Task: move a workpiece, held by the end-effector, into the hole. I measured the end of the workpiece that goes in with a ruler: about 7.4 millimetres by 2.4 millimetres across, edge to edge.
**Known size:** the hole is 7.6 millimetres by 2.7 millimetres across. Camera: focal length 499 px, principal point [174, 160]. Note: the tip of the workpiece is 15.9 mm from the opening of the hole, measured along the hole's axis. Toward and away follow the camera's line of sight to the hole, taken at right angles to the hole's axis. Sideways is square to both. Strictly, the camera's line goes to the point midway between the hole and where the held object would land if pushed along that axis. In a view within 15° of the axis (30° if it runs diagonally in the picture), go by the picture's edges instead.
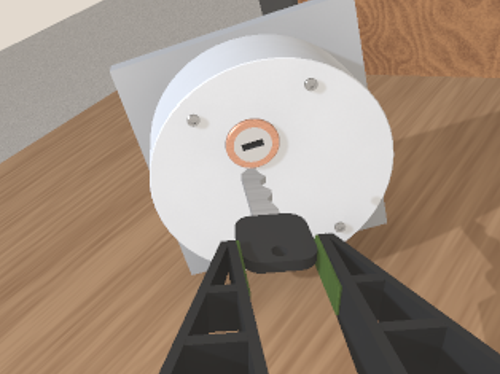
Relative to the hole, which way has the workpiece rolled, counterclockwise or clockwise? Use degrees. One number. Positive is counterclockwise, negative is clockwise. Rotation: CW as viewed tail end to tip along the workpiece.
-14
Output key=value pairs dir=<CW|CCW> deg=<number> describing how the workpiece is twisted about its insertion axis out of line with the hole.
dir=CW deg=14
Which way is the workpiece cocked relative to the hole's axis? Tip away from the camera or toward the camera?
Toward
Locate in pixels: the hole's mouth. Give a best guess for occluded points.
[252, 145]
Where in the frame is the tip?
[251, 171]
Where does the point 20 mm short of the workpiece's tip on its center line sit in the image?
[263, 207]
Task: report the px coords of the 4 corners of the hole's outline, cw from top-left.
[241, 144], [262, 138], [264, 145], [243, 151]
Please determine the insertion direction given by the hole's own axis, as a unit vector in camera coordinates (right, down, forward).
[-0.03, -0.47, 0.88]
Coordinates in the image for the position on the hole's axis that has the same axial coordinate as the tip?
[261, 167]
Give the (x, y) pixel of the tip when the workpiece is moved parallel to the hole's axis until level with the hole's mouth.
[244, 148]
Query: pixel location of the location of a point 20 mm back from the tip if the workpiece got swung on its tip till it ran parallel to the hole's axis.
[262, 206]
